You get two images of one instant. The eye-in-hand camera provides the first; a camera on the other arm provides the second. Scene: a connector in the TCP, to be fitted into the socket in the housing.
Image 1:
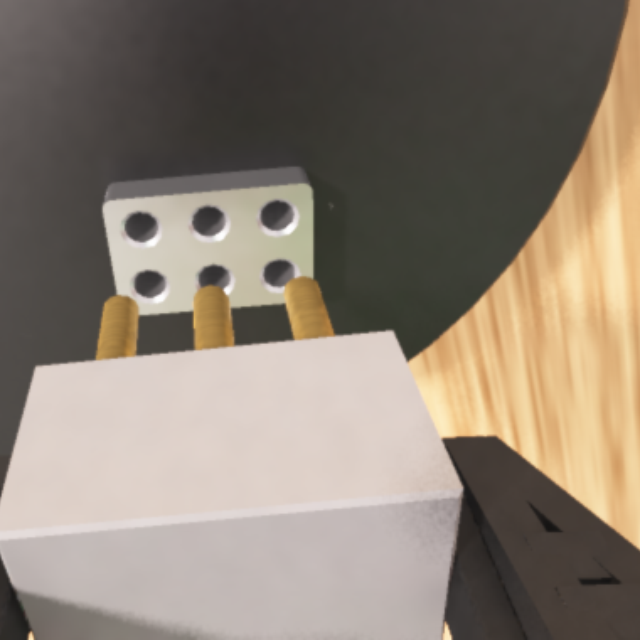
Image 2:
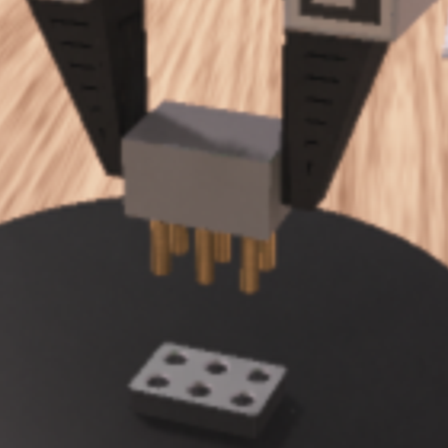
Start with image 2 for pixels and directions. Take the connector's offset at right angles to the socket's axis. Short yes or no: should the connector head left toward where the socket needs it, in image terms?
Yes
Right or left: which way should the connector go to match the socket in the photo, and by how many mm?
Left, 1 mm
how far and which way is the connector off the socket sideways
1 mm right
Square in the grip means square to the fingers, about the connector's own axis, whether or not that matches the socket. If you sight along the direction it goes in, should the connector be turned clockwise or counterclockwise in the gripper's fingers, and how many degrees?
Clockwise, 3 degrees
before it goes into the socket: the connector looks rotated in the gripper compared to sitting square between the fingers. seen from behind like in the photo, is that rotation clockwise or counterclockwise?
counterclockwise
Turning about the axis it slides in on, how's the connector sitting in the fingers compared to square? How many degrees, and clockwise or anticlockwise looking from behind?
3 degrees anticlockwise
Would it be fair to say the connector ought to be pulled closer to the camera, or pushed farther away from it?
pulled
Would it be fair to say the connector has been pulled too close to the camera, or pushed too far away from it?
pushed
